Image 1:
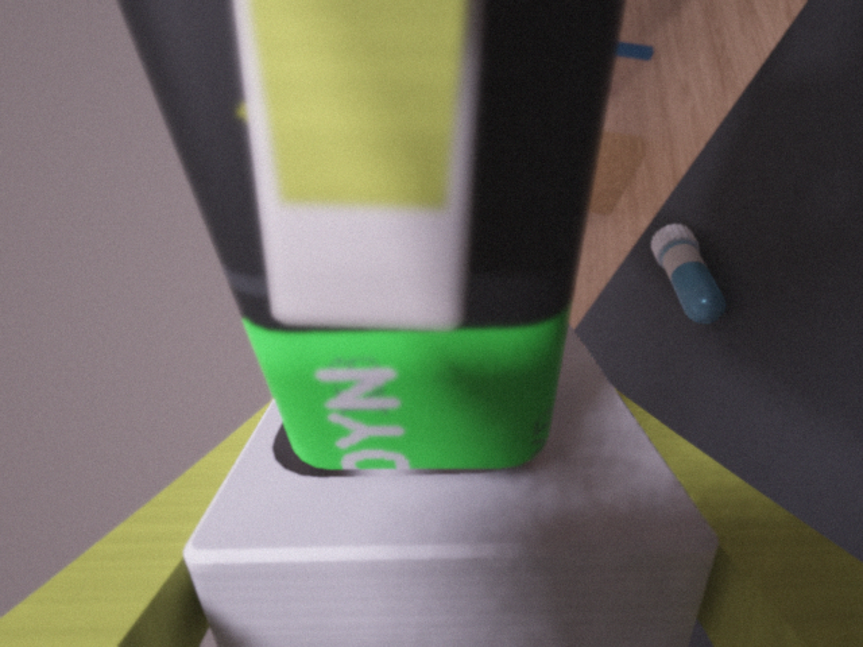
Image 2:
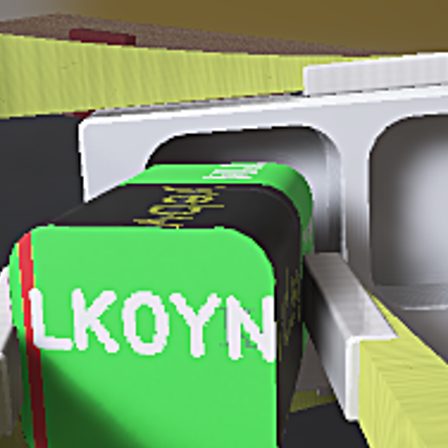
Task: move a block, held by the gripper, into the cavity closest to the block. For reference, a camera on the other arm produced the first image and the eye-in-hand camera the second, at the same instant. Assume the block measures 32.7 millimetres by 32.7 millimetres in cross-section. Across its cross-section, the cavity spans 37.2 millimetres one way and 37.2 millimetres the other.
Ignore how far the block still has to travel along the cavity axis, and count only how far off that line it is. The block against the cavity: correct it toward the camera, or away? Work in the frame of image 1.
away
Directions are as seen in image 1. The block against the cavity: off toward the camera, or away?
toward the camera
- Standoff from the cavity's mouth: 7 mm
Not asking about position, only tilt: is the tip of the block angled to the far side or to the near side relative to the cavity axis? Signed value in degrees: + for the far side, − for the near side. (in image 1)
15
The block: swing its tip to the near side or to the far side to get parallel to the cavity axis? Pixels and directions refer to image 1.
Near side
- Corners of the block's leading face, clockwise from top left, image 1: (332, 306), (521, 301), (558, 468), (278, 470)
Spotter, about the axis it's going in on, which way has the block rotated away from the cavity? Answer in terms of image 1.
Clockwise
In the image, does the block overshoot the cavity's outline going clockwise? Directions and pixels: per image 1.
Yes.
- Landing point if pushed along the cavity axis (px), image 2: (218, 244)
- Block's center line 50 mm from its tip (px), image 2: (141, 357)
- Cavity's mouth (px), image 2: (245, 228)
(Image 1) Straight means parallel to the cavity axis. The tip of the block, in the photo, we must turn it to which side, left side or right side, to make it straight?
left
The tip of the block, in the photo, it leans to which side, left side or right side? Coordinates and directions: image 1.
right
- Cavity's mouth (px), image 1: (408, 394)
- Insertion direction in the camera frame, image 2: [0.01, -0.20, 0.98]
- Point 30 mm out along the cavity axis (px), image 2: (266, 271)
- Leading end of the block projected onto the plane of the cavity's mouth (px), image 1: (424, 413)
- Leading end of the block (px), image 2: (220, 254)
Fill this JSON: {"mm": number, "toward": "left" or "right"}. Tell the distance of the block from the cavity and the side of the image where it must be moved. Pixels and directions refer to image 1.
{"mm": 2, "toward": "left"}
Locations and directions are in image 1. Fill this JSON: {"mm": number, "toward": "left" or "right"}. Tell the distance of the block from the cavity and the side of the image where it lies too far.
{"mm": 2, "toward": "right"}
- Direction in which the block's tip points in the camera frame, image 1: [0.05, 0.78, 0.62]
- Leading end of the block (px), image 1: (422, 370)
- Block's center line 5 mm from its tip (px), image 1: (419, 344)
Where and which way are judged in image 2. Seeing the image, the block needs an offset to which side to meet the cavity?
The right
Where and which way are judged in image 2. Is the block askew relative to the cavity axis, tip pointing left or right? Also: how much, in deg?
Right, 15 degrees
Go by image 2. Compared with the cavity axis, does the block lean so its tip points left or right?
Right
